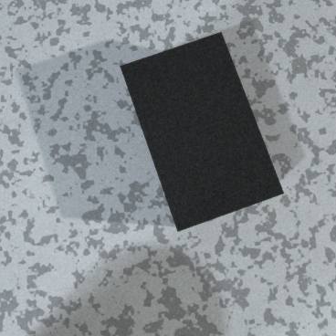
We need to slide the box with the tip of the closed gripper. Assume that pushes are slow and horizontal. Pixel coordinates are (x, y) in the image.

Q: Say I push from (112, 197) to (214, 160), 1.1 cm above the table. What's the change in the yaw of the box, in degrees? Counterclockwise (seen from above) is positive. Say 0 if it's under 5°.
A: 35
